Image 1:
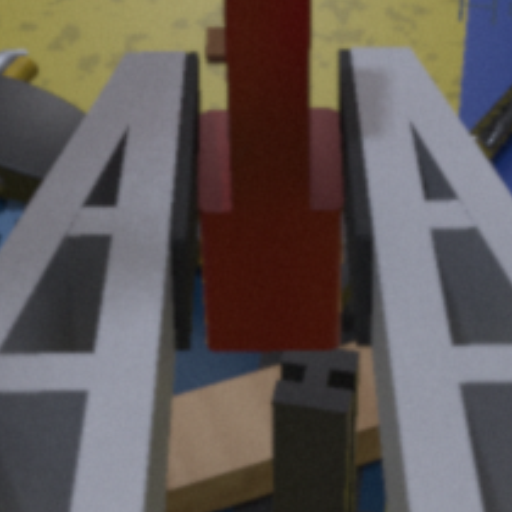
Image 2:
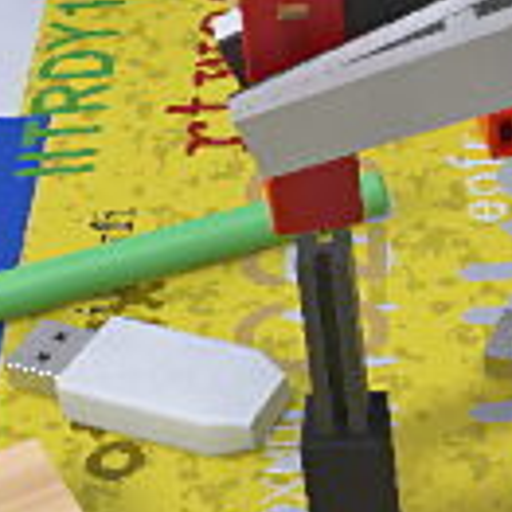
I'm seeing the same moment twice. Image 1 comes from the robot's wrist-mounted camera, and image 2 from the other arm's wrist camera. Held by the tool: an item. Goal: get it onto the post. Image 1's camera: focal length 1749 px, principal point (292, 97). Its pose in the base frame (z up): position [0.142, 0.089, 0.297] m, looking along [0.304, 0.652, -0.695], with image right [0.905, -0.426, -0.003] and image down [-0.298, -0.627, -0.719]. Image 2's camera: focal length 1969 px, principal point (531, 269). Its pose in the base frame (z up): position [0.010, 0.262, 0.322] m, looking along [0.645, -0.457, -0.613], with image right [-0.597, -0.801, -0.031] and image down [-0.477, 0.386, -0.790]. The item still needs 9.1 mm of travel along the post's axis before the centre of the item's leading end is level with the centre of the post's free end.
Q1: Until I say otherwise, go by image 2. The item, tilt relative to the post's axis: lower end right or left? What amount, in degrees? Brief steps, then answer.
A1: Lower end at (314, 205)
20 mm back along its center line: (297, 61)
If it were straight, that would be at (297, 61)
The difference has a component of 0.0 px right
At about 8.94 px/mm, that's 0.0 / 8.94 = 0.0 mm
Its top leans asin(0.0 / 20) = 0° that way
=> 0°
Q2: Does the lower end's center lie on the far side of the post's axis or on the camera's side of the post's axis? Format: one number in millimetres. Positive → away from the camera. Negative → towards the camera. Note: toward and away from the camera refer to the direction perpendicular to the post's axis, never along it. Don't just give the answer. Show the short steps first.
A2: Image 2: lower end at (314, 205), post at (323, 248)
Image 1: lower end at (272, 301), post at (316, 375)
Let g be the gap along the axis, d the offset away from image 2's camera, and s the offset to the right in image 2
s ≈ -0.5 mm
In image 2 it looks 5.1 mm out along the axis: 0.8 g + 0.6 d = 5.1
In image 1 it looks -3.6 mm across the axis (right is positive): 1.0 d - 0.03 s = -3.6
Solving: g = 9.1 mm, d = -3.6 mm
=> -3.6
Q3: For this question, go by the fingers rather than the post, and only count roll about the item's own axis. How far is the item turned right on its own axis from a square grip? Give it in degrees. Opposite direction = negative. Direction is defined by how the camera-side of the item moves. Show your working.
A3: Across its lower end, its midline runs from (269, 212) to (358, 199)
Square in the fingers, that would run from (269, 212) to (358, 199)
So it's rolled about 0°
=> 0
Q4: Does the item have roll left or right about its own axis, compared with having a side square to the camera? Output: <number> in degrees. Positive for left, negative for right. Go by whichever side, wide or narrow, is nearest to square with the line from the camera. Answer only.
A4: -4
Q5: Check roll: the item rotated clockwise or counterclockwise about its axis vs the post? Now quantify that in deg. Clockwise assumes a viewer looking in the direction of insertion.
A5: counterclockwise, 12°
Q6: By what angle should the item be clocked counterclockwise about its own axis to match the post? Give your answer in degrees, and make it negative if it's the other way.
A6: -12
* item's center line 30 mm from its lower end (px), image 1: (267, 28)
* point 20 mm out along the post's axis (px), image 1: (317, 218)
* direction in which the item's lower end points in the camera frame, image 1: [0.00, 0.72, 0.69]
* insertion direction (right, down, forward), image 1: [0.00, 0.72, 0.69]
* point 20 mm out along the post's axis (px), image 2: (307, 111)
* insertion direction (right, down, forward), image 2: [0.03, 0.79, 0.61]
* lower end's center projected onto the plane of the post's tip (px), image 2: (321, 266)
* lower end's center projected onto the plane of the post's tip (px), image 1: (273, 369)
